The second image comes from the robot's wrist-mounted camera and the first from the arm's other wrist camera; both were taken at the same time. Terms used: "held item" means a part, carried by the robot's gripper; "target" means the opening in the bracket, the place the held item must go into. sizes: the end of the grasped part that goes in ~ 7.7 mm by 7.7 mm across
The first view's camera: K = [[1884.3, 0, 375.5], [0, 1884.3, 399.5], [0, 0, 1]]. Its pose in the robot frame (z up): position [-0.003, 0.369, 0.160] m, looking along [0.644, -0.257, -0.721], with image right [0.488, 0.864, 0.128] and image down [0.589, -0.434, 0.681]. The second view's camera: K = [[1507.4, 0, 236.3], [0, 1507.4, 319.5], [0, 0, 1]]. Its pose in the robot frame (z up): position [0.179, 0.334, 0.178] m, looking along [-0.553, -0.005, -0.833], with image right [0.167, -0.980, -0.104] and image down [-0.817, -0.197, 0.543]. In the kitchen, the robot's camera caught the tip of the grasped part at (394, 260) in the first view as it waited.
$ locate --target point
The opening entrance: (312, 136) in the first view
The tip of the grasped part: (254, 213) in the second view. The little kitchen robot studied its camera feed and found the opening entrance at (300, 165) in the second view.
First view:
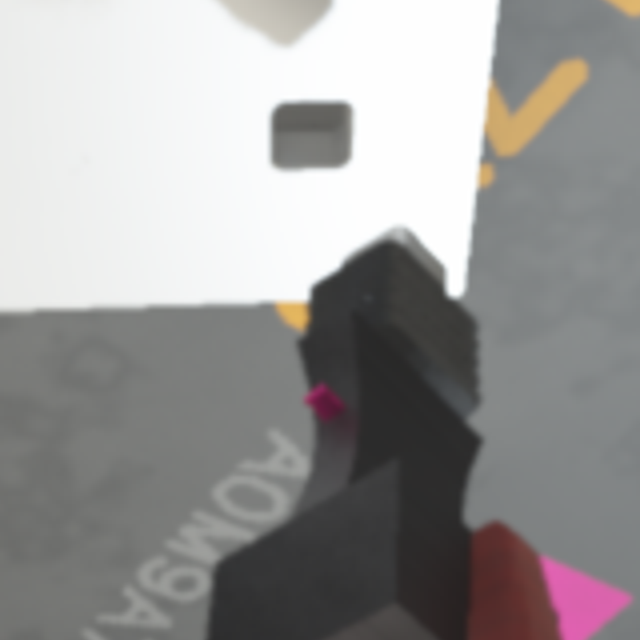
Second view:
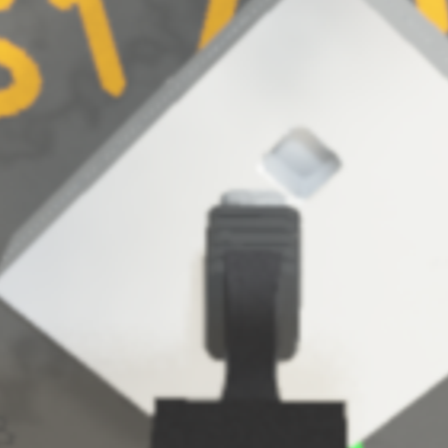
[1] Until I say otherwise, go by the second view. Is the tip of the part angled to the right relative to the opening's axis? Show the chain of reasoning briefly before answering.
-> Tip at (254, 213)
30 mm back along its center line: (250, 402)
If it were straight, that would be at (223, 369)
The difference has a component of 32.0 px to the right
At about 10.6 px/mm, that's 32.0 / 10.6 = 3.0 mm
Its tail end leans asin(3.0 / 30) = 6° that way, so its tip points to the left
Final answer: No

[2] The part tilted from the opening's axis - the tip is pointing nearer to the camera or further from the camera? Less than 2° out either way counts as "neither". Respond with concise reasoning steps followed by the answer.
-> Tip at (254, 213)
30 mm back along its center line: (250, 402)
If it were straight, that would be at (223, 369)
The difference has a component of 30.5 px further from the camera
At about 8.58 px/mm, that's 30.5 / 8.58 = 3.6 mm
Its tail end leans asin(3.6 / 30) = 7° that way, so its tip points nearer to the camera
Final answer: Nearer

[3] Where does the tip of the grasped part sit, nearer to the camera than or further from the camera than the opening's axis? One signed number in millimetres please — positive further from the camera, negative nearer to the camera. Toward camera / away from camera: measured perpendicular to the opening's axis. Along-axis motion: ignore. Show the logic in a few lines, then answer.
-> The second view: tip at (254, 213), opening at (300, 165)
The first view: tip at (394, 260), opening at (312, 136)
Let g be the gap along the axis, d the offset away from the second view's camera, and s the offset to the right in the second view
s ≈ -4.4 mm
In the second view it looks 6.0 mm out along the axis: 0.46 g + 0.89 d + 0.02 s = 6.0
In the first view it looks 11.9 mm out along the axis: 0.58 g - 0.74 d + 0.33 s = 11.9
Solving: g = 19.1 mm, d = -3.0 mm
Final answer: -3.0
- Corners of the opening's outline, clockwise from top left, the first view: (271, 102), (356, 100), (351, 169), (269, 171)
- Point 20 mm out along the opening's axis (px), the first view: (336, 269)
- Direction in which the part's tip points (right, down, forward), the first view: [0.02, -0.65, 0.76]
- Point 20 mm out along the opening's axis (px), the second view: (288, 247)
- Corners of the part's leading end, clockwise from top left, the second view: (223, 188), (285, 189), (283, 238), (223, 237)
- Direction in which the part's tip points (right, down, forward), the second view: [0.02, -0.65, 0.76]
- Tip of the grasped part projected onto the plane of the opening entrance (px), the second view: (269, 137)
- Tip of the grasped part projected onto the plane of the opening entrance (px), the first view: (367, 134)
